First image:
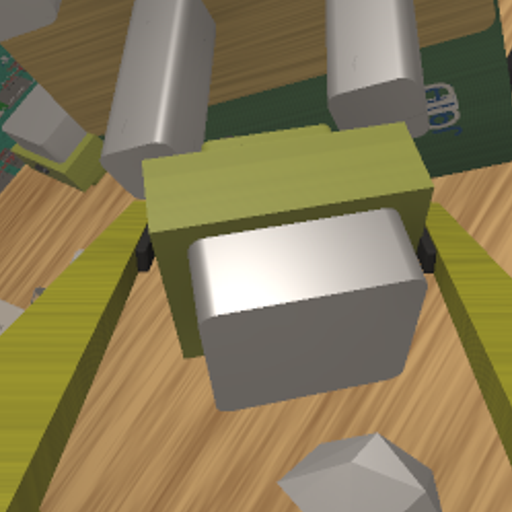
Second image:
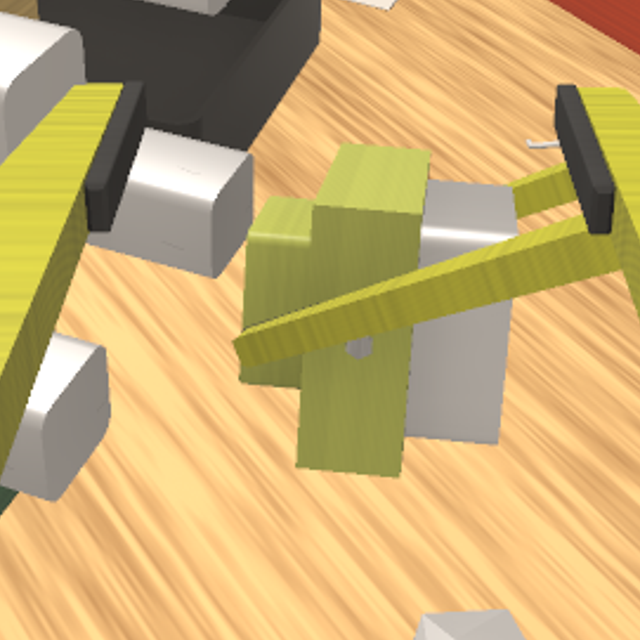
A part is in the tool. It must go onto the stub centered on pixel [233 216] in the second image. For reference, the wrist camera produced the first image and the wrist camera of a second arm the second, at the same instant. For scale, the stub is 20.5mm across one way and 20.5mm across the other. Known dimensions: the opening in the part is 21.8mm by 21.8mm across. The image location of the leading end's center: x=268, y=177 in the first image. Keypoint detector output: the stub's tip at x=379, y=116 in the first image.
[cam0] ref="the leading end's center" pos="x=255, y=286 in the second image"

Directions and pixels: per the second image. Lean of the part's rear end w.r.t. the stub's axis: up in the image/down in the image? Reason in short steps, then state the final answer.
Leading end at x=255, y=286
30 mm back along its center line: x=422, y=301
If it were straight, that would be at x=414, y=329
The difference has a component of 28.8 px up in the image
At about 5.74 px/mm, that's 28.8 / 5.74 = 5.0 mm
Its rear end leans asin(5.0 / 30) = 10° that way, so its leading end points down in the image
Final answer: up

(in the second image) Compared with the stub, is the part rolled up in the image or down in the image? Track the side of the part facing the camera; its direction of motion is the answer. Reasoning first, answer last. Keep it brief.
Across its leading end, its midline runs from x=250, y=358 to x=259, y=211
Matched to the stub, that would run from x=255, y=343 to x=254, y=224
So it's rolled about 22° up in the image
Final answer: up

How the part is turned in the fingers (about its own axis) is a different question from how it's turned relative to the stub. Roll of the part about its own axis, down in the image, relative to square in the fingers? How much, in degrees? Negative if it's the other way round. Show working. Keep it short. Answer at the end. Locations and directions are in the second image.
Across its leading end, its midline runs from x=250, y=358 to x=259, y=211
Square in the fingers, that would run from x=250, y=359 to x=259, y=211
So it's rolled about 1° down in the image
Final answer: +1

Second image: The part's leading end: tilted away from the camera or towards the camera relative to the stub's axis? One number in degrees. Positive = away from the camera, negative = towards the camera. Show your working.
If it were straight, the part would be seen about 72° from end-on
It's seen about 82° from end-on
Its rear end leans 82 - 72 = 10° away from the camera, so its leading end points towards the camera
Final answer: -10

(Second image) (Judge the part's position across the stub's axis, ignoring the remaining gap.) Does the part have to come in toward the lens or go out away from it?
out

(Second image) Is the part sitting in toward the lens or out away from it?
in
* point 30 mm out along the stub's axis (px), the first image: x=388, y=224
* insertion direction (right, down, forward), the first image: [0.01, -0.85, 0.53]
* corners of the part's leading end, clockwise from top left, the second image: x=270, y=193, x=262, y=333, x=238, y=387, x=246, y=231
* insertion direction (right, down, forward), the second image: [-0.94, -0.23, 0.25]
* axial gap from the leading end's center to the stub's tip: 15.4 mm
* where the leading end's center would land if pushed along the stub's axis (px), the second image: x=176, y=264
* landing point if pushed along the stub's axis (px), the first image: x=270, y=125
